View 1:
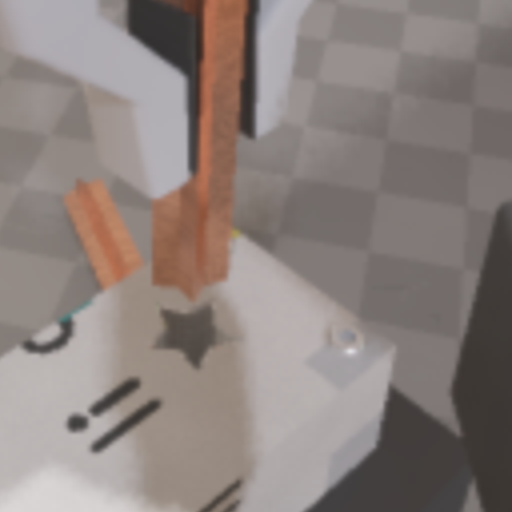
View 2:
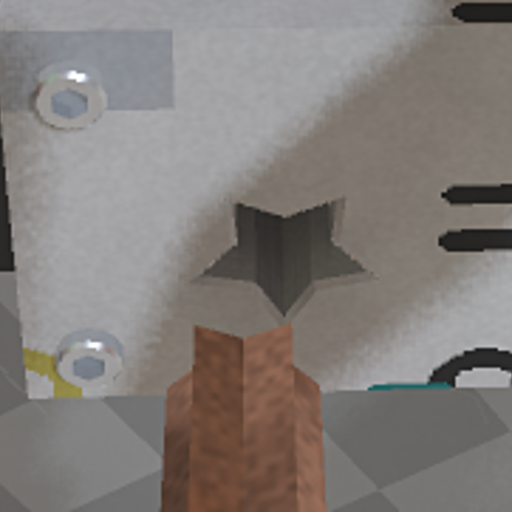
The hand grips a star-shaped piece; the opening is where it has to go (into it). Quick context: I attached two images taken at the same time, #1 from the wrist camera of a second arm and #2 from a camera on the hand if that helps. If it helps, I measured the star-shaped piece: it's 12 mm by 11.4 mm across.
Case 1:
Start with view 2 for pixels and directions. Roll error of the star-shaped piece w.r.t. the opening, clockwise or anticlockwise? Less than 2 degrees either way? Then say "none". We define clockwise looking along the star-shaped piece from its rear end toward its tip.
none
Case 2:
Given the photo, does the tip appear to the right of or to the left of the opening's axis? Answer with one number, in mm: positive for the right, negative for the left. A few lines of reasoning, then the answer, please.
Tip at (243, 369), opening at (284, 258)
Gap along the axis ≈ 7.2 mm
Pushed straight in, it lands at (243, 298)
Its miss has a component of 41.5 px to the left
Scale that way ≈ 12.31 px/mm
Offset = 41.5 / 12.31 = 3.4 mm
Final answer: -3.4
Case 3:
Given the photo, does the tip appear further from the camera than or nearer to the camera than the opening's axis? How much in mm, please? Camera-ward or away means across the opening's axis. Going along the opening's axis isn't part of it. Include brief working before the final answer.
View 2: tip at (243, 369), opening at (284, 258)
View 1: tip at (188, 274), opening at (191, 331)
Let g be the gap along the axis, d the offset away from view 2's camera, and s the offset to the right in view 2
s ≈ -3.4 mm
In view 2 it looks 8.1 mm out along the axis: 0.72 g + 0.69 d + 0.01 s = 8.1
In view 1 it looks -0.8 mm across the axis (right is positive): -0.72 d - 0.7 s = -0.8
Solving: g = 7.1 mm, d = 4.4 mm
Final answer: 4.4 mm further
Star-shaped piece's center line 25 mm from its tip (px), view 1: (192, 153)
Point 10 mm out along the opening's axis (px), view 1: (193, 287)
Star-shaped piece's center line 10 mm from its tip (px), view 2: (243, 483)
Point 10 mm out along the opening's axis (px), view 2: (287, 359)
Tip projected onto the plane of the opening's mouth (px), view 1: (187, 305)
